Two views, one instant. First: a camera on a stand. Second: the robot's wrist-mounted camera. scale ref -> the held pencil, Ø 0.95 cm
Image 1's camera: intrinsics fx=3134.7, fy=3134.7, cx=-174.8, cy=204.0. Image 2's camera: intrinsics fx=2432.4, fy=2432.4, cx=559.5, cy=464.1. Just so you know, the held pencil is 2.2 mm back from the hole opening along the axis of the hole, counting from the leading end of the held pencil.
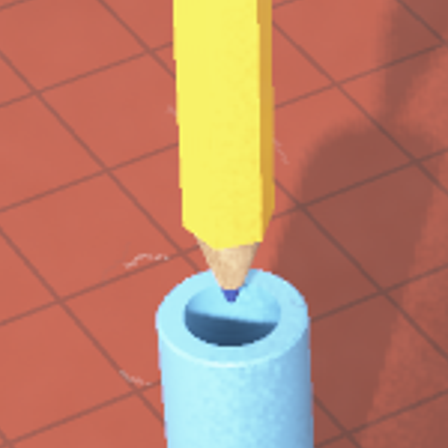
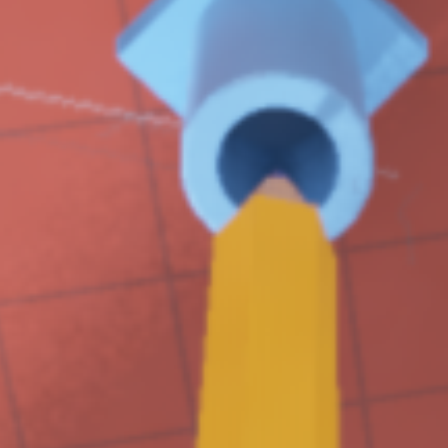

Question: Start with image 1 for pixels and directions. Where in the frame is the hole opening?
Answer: (231, 314)

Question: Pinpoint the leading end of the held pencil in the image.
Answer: (231, 300)

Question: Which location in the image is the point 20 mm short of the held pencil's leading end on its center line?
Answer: (227, 166)

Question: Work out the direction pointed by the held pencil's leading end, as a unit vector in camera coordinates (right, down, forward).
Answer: [0.11, 0.69, 0.72]

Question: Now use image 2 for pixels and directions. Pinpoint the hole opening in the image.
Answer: (278, 165)

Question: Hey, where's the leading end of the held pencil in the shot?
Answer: (277, 176)

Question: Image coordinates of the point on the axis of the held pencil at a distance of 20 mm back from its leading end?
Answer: (273, 291)

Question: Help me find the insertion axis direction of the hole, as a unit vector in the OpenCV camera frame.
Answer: [-0.12, -0.43, 0.90]

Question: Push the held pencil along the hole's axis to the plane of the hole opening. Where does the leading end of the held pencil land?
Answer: (277, 168)

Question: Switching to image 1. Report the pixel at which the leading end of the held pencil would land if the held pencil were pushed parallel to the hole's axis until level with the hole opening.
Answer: (232, 315)

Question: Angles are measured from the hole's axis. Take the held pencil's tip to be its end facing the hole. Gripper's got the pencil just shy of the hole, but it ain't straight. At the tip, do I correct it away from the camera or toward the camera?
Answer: Toward

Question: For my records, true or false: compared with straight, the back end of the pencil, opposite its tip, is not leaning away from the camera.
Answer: True
